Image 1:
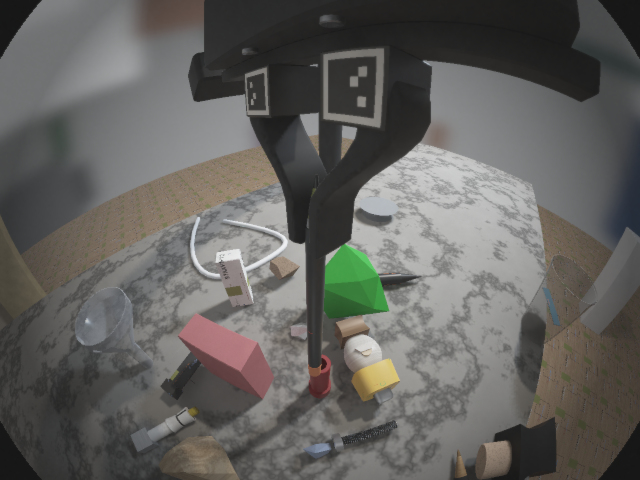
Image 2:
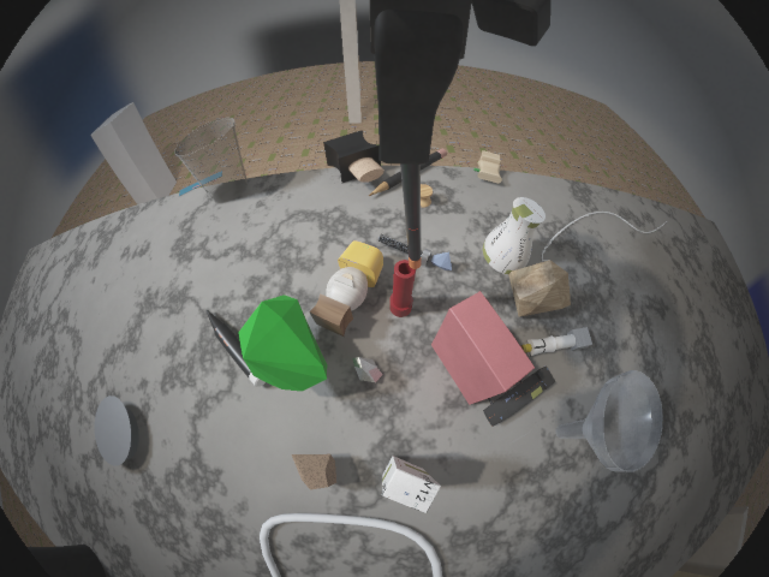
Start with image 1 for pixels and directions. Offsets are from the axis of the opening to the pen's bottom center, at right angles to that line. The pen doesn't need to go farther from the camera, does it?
Yes, it does.
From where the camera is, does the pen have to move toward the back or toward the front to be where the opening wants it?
back
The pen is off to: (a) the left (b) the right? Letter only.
a
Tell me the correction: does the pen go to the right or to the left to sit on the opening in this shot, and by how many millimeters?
To the right, 3.3 millimeters
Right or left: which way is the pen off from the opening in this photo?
It's off to the left.
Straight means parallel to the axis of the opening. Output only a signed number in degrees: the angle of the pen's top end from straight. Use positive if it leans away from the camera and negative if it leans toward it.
9
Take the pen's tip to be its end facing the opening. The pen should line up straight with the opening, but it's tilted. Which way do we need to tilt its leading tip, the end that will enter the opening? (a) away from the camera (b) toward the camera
a
